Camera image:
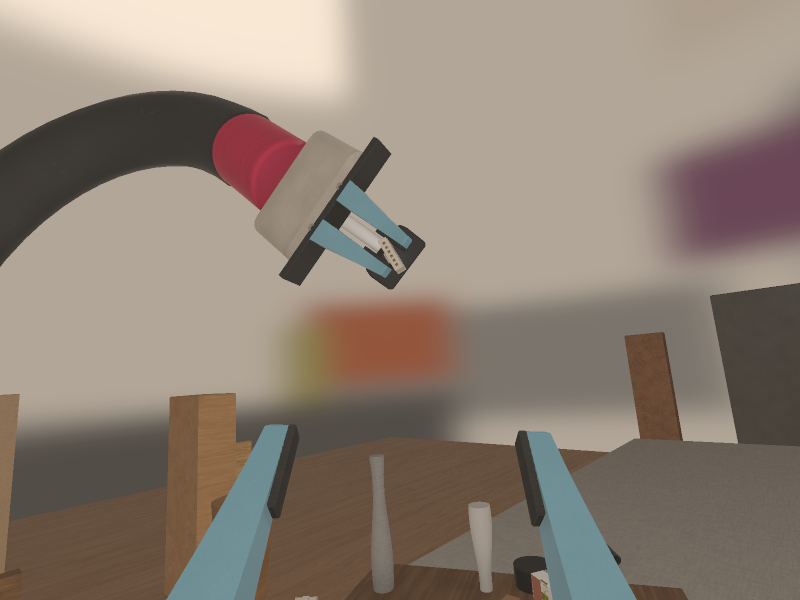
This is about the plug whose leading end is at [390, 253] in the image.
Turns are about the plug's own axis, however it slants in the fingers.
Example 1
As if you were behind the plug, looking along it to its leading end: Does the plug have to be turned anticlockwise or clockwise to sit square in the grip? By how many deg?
23.4 degrees clockwise
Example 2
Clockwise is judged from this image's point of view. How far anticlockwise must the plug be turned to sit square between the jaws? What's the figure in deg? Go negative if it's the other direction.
+23.4
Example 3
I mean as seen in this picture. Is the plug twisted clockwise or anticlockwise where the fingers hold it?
clockwise
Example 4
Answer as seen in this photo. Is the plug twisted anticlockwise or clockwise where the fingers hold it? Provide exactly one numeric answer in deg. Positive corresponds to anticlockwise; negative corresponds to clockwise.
-23.4
